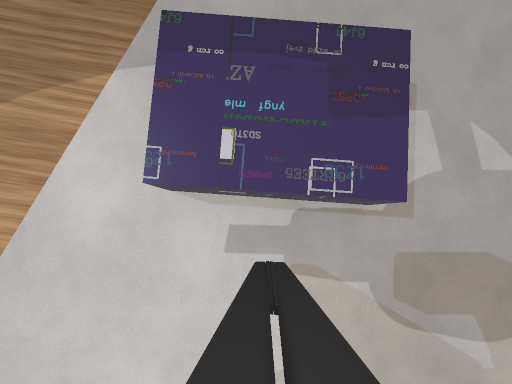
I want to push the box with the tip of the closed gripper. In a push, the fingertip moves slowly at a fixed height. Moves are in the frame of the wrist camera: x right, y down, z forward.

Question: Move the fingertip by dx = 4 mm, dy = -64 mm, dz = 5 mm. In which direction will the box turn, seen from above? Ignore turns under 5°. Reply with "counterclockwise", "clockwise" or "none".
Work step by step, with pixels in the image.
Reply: The push goes from [269, 265] to [278, 113].
In the image, it goes mostly up.
The center of mass is at [277, 119]. Projected to the push's height, it's at [279, 110].
The push's line passes through the center of mass.
Pushing up, through the center of mass, slides it with almost no turn.
Answer: none
